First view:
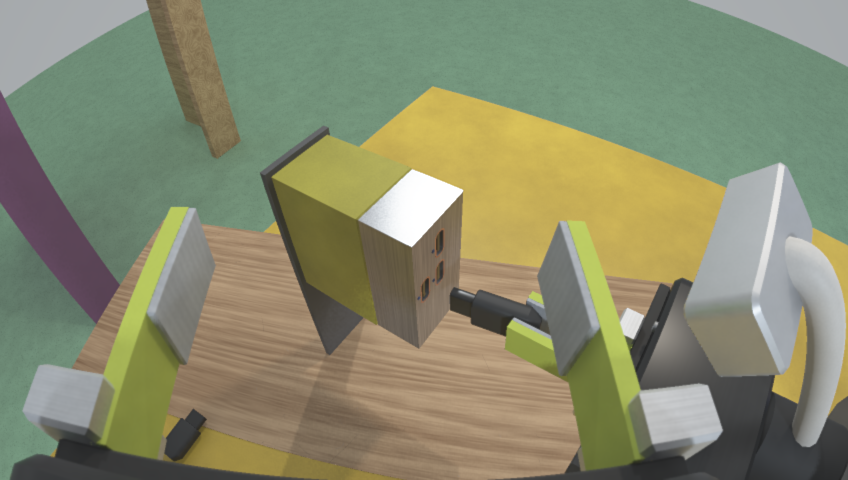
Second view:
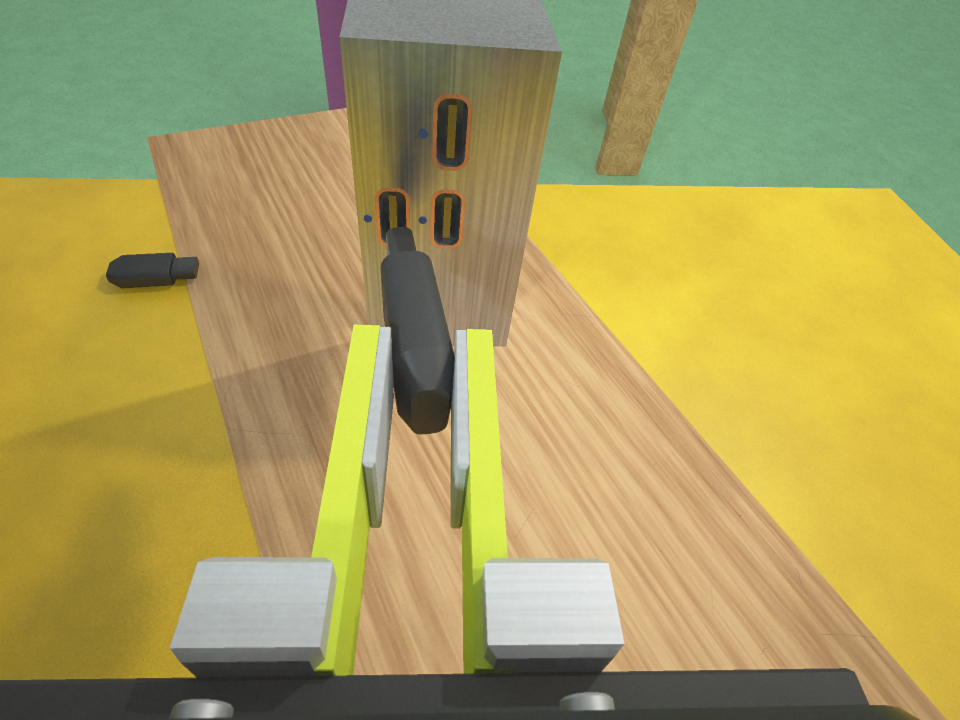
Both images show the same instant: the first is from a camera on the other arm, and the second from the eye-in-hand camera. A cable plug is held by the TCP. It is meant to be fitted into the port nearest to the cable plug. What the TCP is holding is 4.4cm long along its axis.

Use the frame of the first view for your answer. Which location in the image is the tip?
(451, 298)
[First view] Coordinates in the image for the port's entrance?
(425, 289)
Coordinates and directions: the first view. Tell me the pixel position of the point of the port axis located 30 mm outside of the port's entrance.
(478, 317)
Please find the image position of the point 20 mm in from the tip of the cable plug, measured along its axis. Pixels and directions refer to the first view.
(490, 312)
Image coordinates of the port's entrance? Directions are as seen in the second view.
(393, 218)
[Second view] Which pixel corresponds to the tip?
(399, 254)
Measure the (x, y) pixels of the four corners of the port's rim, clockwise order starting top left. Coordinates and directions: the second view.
(378, 190), (405, 191), (406, 244), (381, 243)
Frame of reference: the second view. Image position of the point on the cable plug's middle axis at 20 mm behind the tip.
(411, 315)
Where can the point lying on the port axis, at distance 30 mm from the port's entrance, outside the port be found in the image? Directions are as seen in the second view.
(389, 306)
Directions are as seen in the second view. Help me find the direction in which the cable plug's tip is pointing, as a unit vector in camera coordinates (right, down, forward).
[-0.21, -0.74, 0.63]
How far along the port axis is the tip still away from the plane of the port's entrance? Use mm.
14.2 mm
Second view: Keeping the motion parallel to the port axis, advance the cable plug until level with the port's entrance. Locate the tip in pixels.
(401, 215)
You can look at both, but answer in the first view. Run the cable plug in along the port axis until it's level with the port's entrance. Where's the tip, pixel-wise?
(427, 286)
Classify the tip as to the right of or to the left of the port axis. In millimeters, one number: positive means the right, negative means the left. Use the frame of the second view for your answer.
+1.9
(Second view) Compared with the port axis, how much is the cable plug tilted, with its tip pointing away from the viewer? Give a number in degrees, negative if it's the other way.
+2
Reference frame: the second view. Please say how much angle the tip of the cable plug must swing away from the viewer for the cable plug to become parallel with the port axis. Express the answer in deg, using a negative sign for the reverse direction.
-2
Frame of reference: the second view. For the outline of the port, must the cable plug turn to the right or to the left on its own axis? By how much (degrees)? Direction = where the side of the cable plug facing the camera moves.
0 deg
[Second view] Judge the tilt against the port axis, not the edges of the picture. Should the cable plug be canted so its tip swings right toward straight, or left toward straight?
Right
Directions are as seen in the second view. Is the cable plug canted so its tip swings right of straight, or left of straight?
Left
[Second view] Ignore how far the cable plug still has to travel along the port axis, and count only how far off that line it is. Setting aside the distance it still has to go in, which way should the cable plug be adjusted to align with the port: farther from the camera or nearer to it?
Farther
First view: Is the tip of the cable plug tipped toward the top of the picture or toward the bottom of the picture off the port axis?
Down
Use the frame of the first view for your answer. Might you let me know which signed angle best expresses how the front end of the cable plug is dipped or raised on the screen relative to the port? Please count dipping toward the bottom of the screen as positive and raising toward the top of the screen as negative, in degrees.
+8°
